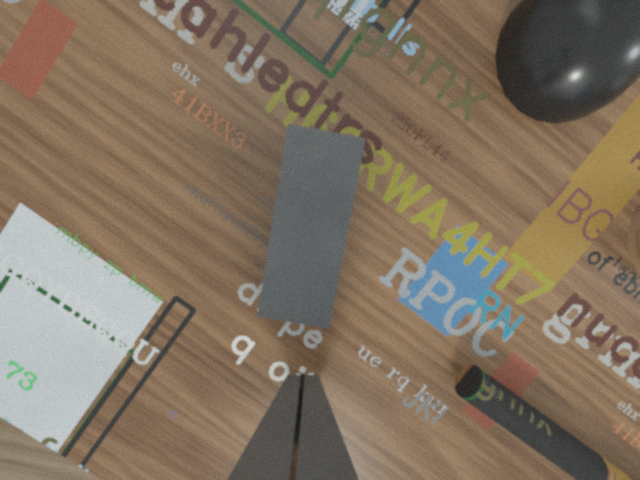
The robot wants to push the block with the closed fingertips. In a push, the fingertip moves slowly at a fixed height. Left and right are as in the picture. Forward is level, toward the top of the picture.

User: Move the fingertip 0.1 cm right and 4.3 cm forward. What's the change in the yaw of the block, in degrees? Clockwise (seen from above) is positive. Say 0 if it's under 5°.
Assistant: 0

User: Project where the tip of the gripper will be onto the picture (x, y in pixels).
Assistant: (305, 297)

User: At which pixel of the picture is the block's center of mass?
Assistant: (310, 228)

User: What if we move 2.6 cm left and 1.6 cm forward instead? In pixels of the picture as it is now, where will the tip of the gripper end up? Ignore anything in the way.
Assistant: (246, 354)
